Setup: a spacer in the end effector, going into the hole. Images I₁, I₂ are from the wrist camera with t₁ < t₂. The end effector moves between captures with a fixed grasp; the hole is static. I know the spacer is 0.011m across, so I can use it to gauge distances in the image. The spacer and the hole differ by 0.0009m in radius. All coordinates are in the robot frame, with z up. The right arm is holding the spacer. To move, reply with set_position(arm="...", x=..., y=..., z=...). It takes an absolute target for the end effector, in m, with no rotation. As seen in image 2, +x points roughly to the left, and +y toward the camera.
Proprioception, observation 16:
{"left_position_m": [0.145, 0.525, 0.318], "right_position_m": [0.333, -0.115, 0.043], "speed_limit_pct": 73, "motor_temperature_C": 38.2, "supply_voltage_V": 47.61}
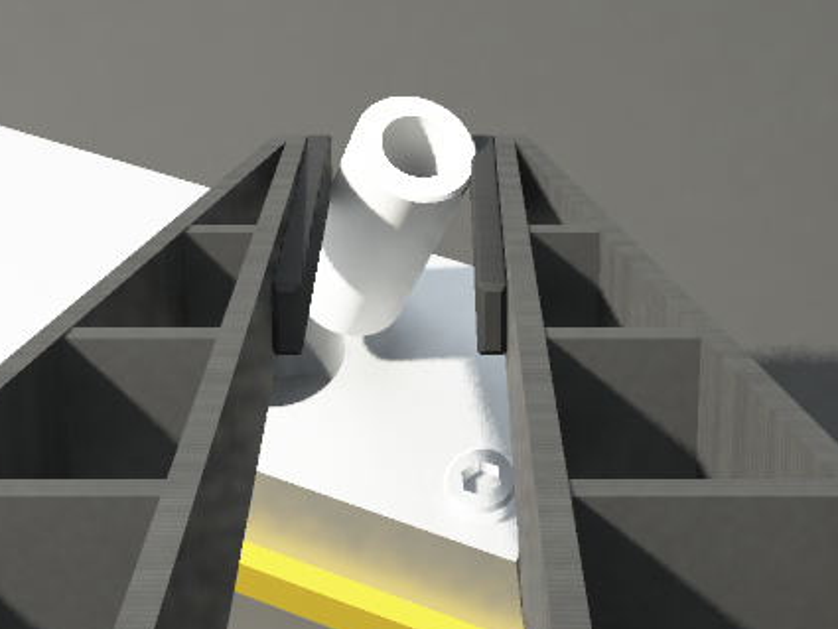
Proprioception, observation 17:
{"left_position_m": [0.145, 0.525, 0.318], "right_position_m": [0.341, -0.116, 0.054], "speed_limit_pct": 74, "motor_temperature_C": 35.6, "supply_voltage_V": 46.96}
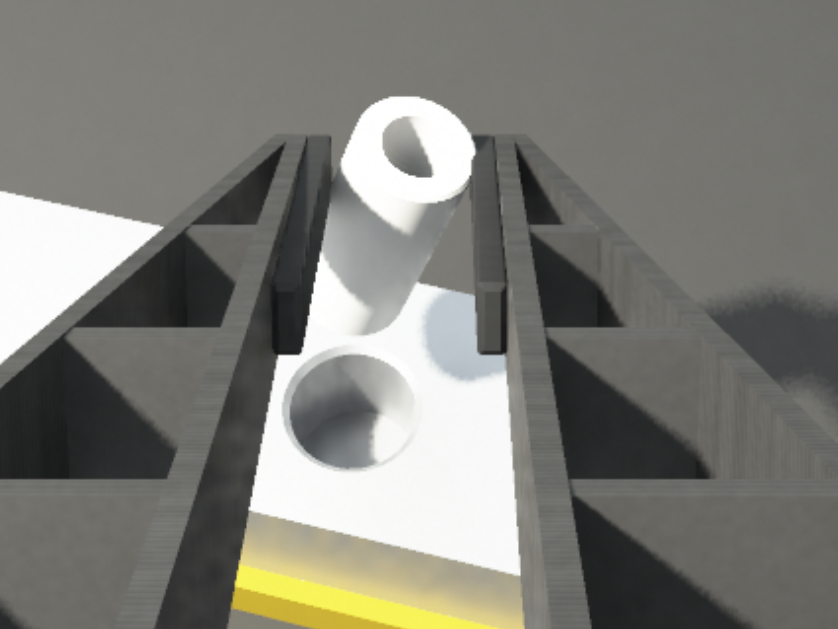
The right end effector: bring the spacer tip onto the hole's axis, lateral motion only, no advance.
set_position(arm="right", x=0.341, y=-0.112, z=0.054)
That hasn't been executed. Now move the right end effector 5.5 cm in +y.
set_position(arm="right", x=0.341, y=-0.061, z=0.054)
